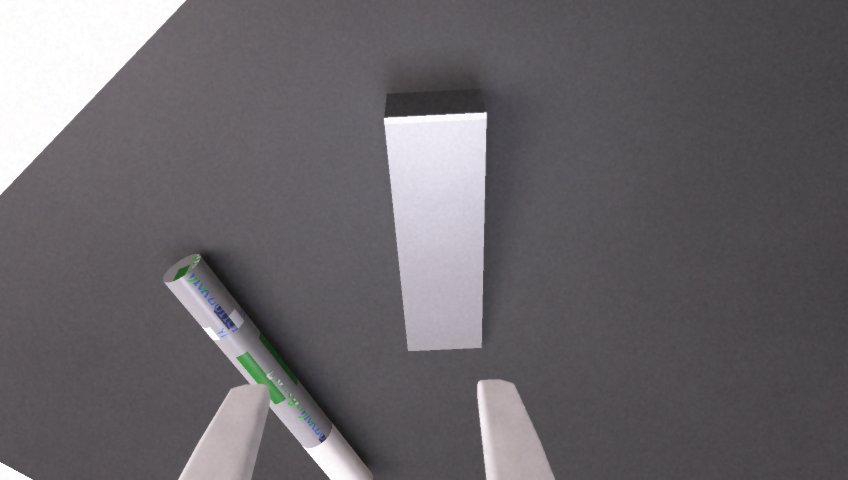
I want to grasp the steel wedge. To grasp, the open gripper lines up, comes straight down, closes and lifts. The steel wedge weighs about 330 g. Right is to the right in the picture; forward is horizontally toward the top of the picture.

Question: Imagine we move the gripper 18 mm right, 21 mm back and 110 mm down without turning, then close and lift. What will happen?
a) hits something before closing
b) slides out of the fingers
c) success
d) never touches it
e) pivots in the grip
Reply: c

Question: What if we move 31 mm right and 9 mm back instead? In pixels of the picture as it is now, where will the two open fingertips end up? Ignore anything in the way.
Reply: (429, 422) and (628, 418)

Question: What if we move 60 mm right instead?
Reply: (578, 390) and (785, 386)

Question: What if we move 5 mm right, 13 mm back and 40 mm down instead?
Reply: (325, 313) and (481, 310)
